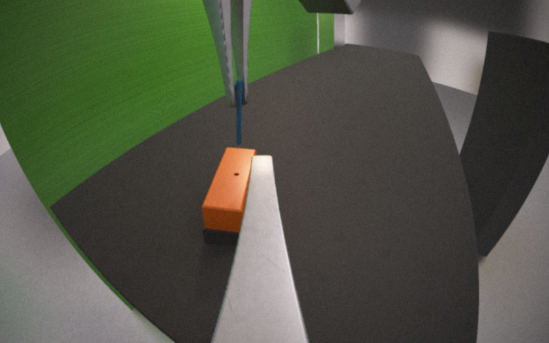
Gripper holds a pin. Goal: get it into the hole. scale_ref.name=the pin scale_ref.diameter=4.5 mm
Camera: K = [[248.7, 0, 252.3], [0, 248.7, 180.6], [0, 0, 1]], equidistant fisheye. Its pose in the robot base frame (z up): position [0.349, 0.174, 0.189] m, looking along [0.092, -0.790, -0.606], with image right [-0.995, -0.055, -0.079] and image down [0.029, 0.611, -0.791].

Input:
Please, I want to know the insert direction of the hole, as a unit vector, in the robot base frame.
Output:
[0.10, -0.01, -0.99]

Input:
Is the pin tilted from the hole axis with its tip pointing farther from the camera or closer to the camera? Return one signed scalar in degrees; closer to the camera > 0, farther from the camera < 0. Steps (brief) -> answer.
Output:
If it were straight, the pin would be seen about 60° from end-on
It's seen about 52° from end-on
Its back end leans 60 - 52 = 8° closer to the camera, so its tip points farther from the camera
Final answer: -8

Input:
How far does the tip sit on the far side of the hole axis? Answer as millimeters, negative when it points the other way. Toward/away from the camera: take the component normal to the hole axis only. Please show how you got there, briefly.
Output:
Tip at [238, 145], hole at [236, 174]
Gap along the axis ≈ 33.0 mm
Pushed straight in, it lands at [238, 173]
Its miss has a component of 0.7 px farther from the camera
Scale that way ≈ 0.59 px/mm
Offset = 0.7 / 0.59 = 1.2 mm
Final answer: 1.2

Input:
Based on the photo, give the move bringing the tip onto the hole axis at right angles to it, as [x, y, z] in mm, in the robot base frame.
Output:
[2.4, 1.4, 0.2]

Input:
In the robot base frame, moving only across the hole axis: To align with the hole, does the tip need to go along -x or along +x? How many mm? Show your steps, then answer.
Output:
Move right ≈ -2.6 mm, along [-0.99, -0.11, -0.10]
Move farther from the camera ≈ -1.1 mm, along [0.11, -0.99, 0.02]
x: -2.6 × -0.99 + -1.1 × 0.11 = 2.5 mm
Final answer: +x, 2.5 mm

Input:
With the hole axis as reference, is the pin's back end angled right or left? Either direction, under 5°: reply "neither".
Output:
neither

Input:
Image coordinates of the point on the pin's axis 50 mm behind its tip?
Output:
[239, 97]

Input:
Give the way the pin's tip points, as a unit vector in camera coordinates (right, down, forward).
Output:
[-0.04, 0.69, 0.72]

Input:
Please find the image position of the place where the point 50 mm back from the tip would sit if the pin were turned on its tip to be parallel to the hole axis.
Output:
[238, 94]
